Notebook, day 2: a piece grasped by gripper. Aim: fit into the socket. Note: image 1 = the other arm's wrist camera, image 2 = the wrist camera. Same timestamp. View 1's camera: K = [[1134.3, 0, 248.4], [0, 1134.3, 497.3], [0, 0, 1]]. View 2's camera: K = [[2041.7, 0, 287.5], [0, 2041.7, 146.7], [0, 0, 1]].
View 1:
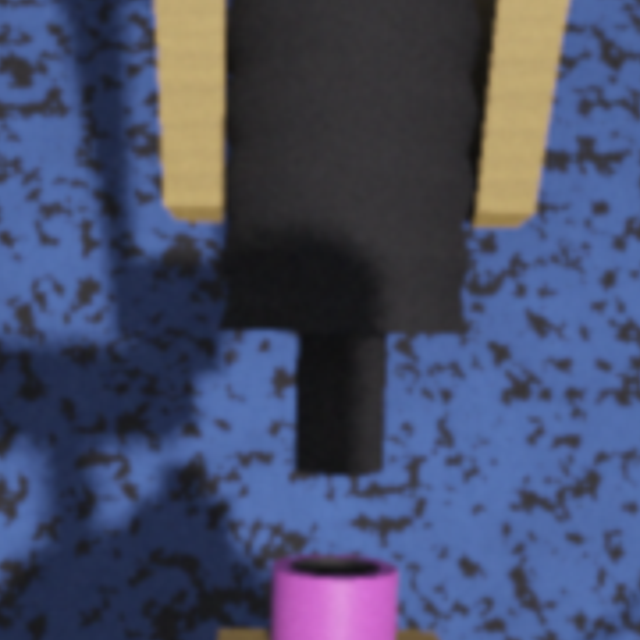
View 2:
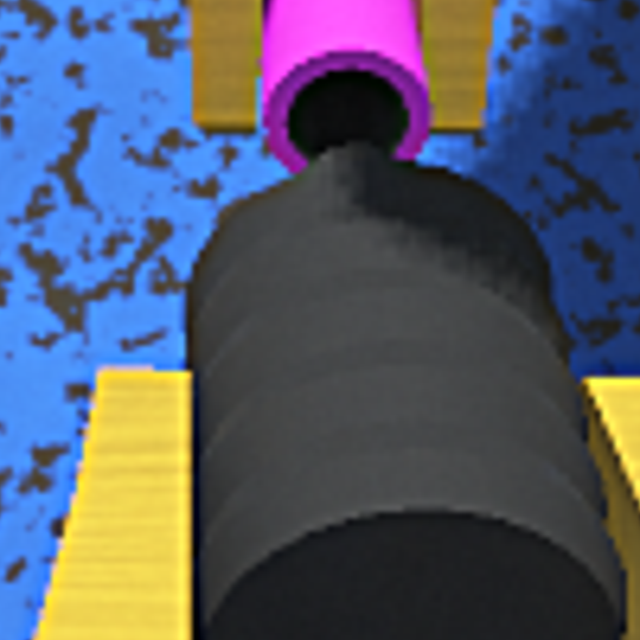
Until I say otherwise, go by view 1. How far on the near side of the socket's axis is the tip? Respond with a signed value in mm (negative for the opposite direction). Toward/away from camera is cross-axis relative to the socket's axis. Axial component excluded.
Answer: 0.0
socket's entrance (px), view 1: [334, 566]
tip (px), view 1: [338, 470]
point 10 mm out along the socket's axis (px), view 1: [337, 469]
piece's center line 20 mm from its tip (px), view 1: [344, 269]
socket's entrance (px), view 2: [347, 121]
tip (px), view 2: [355, 194]
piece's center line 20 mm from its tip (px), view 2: [375, 371]
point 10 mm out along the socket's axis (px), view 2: [356, 195]
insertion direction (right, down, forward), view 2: [-0.04, -0.55, 0.84]
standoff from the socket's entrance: 9.9 mm
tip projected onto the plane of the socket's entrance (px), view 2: [346, 121]
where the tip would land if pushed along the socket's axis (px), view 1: [335, 566]
